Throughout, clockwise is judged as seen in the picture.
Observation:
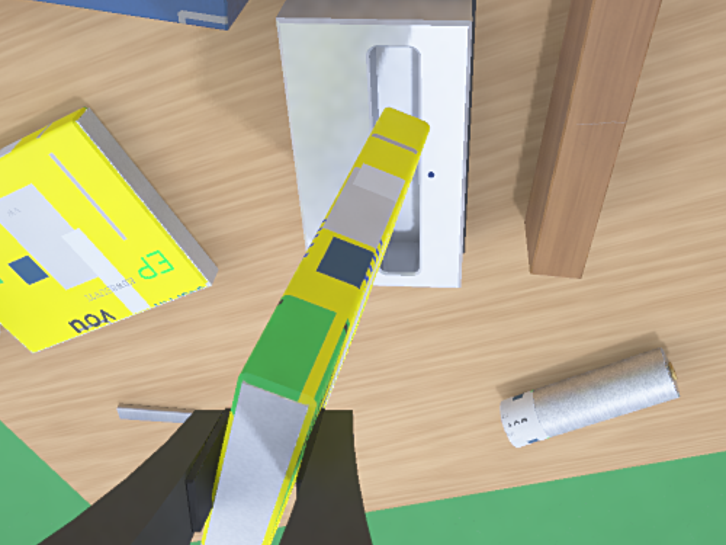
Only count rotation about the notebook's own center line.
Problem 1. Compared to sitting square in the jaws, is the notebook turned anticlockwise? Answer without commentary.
no
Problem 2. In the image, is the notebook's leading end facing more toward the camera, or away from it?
away
